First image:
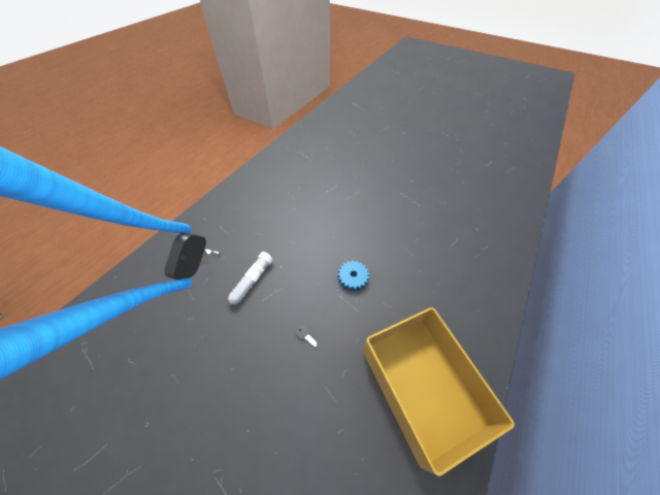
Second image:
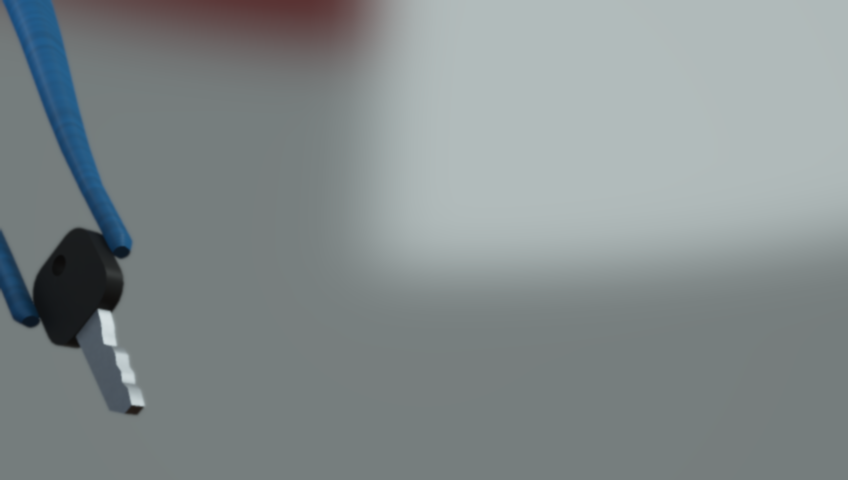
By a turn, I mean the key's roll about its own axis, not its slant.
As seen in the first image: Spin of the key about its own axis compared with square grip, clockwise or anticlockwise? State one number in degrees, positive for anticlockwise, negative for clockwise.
-19
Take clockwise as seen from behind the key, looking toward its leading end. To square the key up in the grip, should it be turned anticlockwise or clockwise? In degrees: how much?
anticlockwise, 19 degrees
